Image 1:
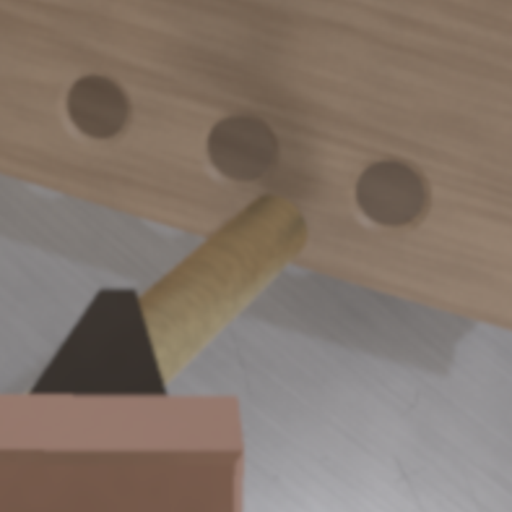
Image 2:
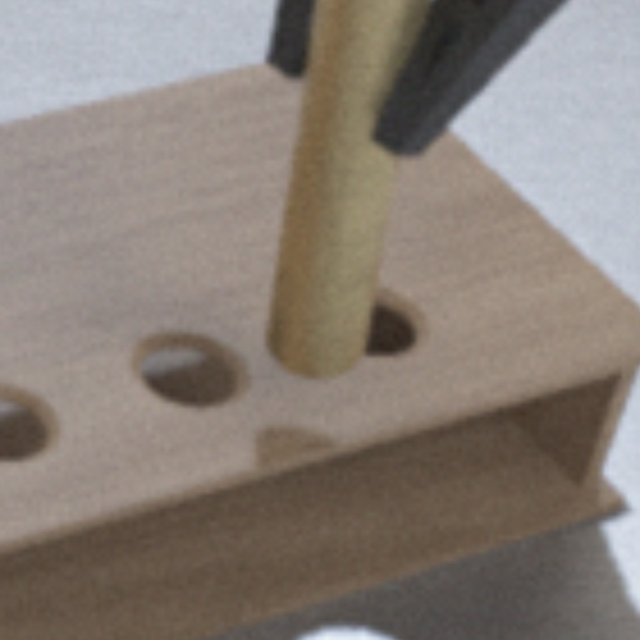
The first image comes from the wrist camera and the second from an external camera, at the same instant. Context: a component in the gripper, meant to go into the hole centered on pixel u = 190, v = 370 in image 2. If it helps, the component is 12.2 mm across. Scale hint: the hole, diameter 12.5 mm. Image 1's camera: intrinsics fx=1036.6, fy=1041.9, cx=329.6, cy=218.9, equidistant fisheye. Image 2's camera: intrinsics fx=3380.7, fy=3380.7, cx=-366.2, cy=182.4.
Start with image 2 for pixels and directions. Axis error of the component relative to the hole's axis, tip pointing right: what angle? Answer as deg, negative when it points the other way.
4
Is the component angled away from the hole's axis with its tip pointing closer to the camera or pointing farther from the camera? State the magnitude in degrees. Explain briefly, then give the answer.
If it were straight, the component would be seen about 52° from end-on
It's seen about 39° from end-on
Its back end leans 52 - 39 = 13° closer to the camera, so its tip points farther from the camera
Final answer: 13 degrees farther
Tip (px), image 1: (275, 227)
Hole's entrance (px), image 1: (237, 150)
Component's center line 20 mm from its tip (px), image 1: (219, 278)
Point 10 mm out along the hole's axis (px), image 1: (222, 168)
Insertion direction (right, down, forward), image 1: [0.18, -0.36, 0.91]
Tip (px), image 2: (314, 341)
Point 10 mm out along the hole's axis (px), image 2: (205, 309)
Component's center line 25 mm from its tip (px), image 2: (337, 209)
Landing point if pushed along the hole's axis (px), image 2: (300, 391)
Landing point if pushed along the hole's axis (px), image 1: (286, 210)
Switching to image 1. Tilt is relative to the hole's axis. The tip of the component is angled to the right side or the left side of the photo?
It is angled to the right side.
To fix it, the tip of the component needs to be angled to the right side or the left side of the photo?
It needs to be angled to the left side.
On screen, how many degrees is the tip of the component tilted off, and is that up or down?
4°, up
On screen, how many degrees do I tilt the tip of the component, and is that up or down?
4°, down
